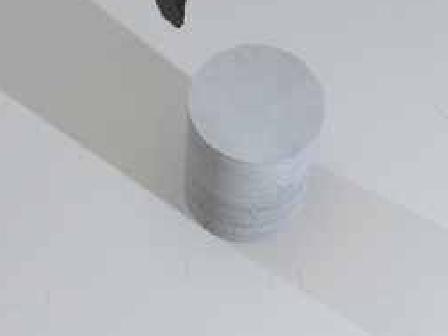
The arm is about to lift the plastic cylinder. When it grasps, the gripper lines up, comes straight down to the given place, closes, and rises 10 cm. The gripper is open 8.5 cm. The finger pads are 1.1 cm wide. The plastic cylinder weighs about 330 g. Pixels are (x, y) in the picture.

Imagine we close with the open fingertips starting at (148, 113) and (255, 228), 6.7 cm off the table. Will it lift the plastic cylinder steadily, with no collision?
No
